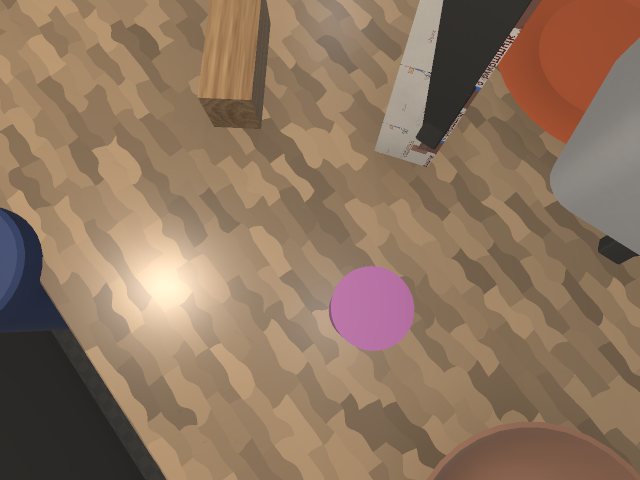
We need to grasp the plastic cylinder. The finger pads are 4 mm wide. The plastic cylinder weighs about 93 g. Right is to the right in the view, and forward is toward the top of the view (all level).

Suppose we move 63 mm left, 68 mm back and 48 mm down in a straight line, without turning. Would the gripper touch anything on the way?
No.
